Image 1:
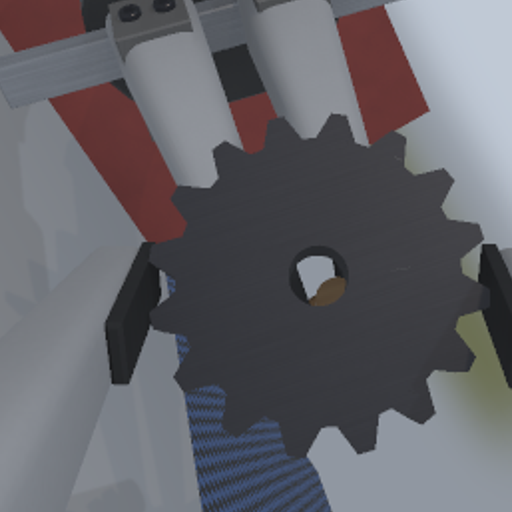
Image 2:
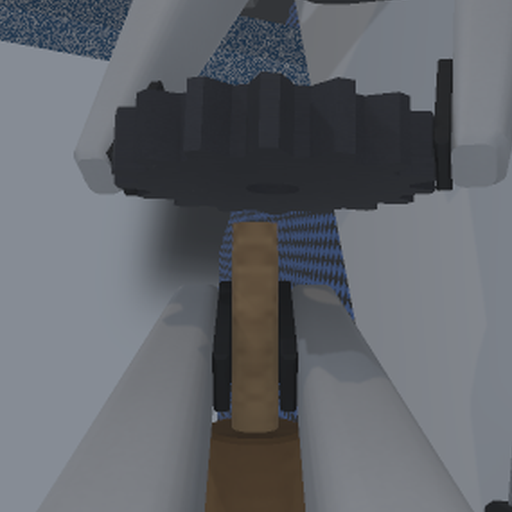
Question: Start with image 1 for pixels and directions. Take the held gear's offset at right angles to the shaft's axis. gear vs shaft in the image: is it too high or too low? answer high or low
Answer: high
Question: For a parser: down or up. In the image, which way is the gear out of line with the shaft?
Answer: up
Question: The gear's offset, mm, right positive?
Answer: -2.9 mm
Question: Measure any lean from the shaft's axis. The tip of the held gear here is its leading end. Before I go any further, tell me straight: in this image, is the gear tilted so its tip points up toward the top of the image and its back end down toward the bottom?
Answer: Yes
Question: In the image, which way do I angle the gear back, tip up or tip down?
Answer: Tip down
